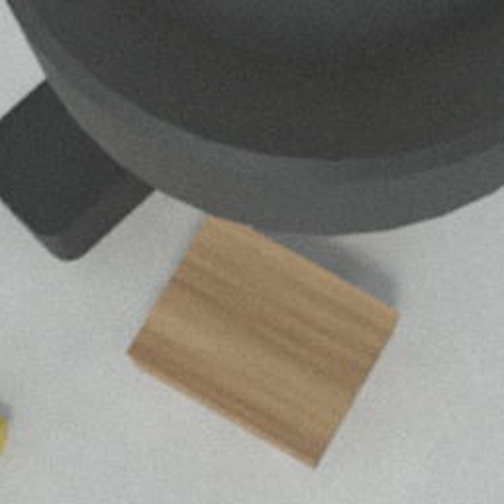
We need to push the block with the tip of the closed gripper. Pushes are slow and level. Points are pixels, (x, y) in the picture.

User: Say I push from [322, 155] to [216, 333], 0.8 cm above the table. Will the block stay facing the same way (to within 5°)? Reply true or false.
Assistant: false
